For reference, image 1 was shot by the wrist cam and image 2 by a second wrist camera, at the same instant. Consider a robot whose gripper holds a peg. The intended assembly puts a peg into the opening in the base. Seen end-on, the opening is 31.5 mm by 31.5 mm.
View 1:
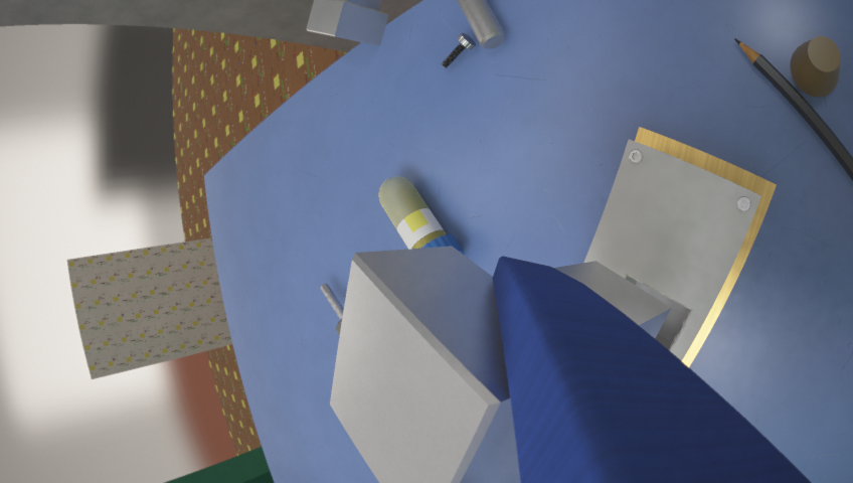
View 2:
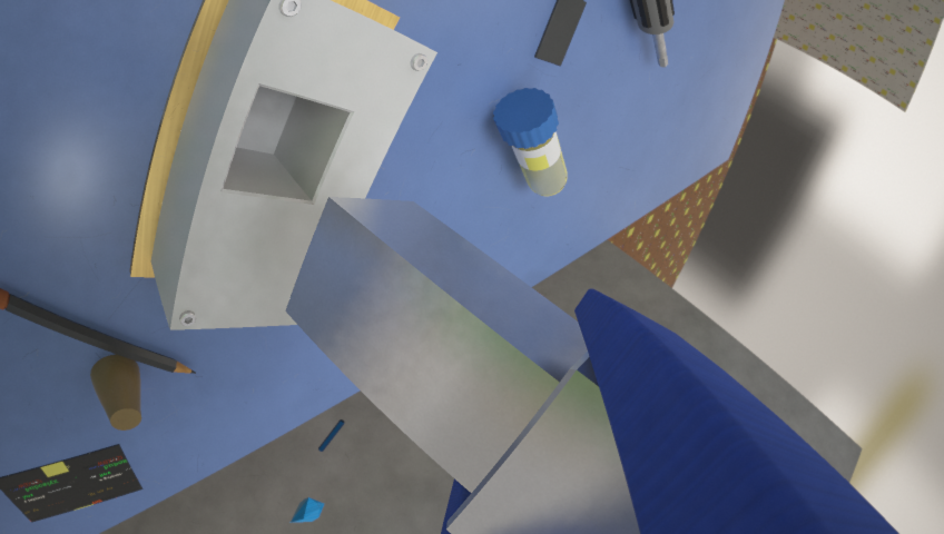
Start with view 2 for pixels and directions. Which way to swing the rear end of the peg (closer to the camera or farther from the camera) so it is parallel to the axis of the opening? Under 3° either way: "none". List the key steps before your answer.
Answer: If it were straight, the peg would be seen about 47° from end-on
It's seen about 56° from end-on
Its rear end leans 56 - 47 = 9° farther from the camera, so its tip points closer to the camera
Final answer: Closer

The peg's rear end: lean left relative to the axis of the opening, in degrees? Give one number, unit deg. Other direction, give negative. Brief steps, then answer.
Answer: Tip at [348, 250]
50 mm back along its center line: [500, 379]
If it were straight, that would be at [474, 392]
The difference has a component of 27.5 px right
At about 4.88 px/mm, that's 27.5 / 4.88 = 5.6 mm
Its rear end leans asin(5.6 / 50) = 6° that way, so its tip points left
Final answer: -6

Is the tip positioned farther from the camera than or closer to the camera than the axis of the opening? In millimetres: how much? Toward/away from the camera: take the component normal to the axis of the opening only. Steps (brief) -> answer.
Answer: View 2: tip at [348, 250], opening at [288, 149]
View 1: tip at [614, 322], opening at [642, 325]
Let g be the gap along the axis, d the offset away from view 2's camera, and s the offset to the right in view 2
s ≈ -5.4 mm
In view 2 it looks 29.1 mm out along the axis: 0.53 g + 0.85 d + 0.03 s = 29.1
In view 1 it looks 5.2 mm out along the axis: 0.38 g - 0.37 d + 0.85 s = 5.2
Solving: g = 36.9 mm, d = 11.4 mm
Final answer: Farther, 11.4 mm
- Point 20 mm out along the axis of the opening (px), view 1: [630, 341]
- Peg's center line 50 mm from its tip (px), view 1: [520, 361]
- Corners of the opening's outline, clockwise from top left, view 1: [626, 275], [691, 310], [656, 372], [597, 337]
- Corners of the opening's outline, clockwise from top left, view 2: [260, 86], [351, 113], [312, 202], [223, 190]
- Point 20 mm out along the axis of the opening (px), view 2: [314, 179]
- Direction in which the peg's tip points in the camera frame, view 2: [-0.75, -0.56, 0.35]
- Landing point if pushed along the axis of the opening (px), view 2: [293, 184]
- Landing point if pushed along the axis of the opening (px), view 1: [640, 296]
